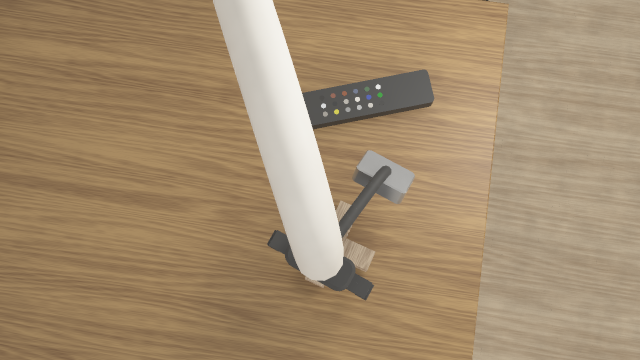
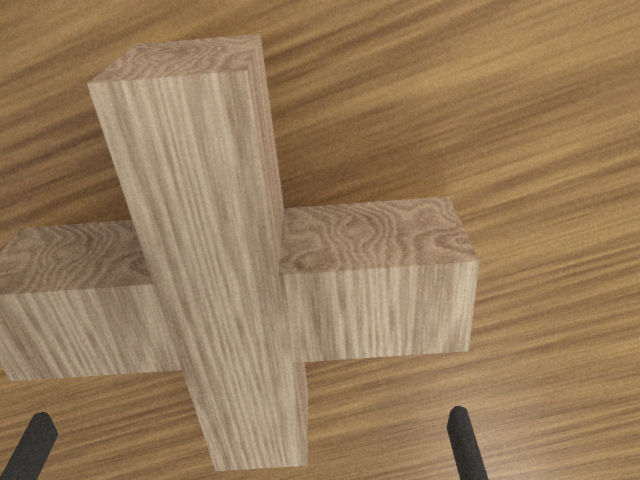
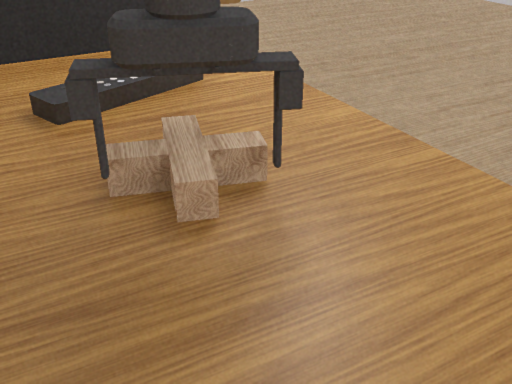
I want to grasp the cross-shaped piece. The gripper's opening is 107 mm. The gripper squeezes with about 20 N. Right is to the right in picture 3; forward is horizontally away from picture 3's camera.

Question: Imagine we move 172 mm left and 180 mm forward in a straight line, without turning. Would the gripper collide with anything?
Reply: Yes.
